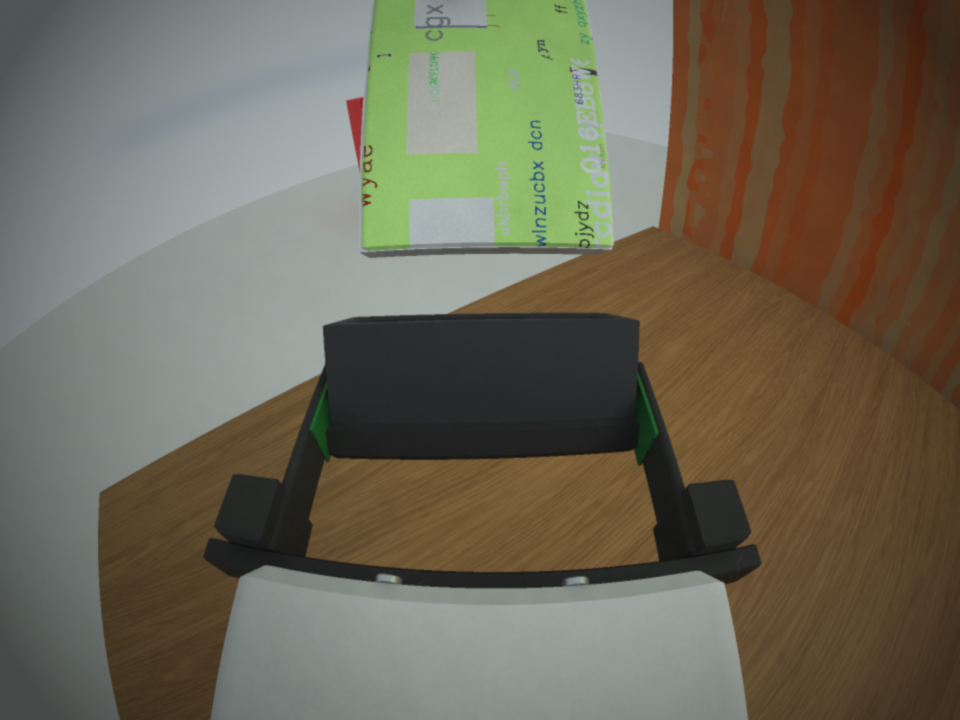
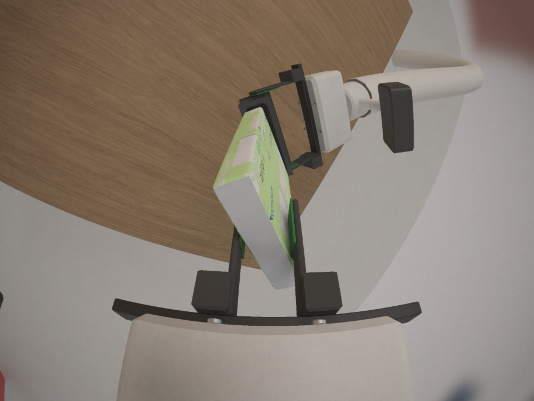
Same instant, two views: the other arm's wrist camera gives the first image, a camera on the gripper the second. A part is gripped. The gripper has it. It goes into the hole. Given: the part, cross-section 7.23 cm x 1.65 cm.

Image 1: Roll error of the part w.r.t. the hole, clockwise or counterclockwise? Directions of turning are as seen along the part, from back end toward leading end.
counterclockwise

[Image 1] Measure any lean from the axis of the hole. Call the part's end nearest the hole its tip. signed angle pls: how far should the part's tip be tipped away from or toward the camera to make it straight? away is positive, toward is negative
+2.4°

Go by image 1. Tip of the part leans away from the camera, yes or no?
No

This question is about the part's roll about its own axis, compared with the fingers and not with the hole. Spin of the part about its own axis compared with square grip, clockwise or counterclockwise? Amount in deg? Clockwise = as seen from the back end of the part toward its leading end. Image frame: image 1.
counterclockwise, 20.7°
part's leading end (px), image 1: (488, 250)
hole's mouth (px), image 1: (481, 316)
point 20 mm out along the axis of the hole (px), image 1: (480, 248)
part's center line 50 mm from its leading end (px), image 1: (484, 98)
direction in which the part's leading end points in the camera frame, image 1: [0.02, 0.99, 0.14]
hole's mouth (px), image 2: (267, 142)
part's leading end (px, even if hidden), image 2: (267, 146)
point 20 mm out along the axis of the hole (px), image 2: (268, 149)
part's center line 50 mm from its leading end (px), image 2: (266, 173)
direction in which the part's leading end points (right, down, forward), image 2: [0.01, -0.57, 0.82]
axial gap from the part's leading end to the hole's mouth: 19.2 mm
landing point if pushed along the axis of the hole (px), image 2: (266, 139)
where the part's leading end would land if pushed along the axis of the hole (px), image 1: (489, 316)
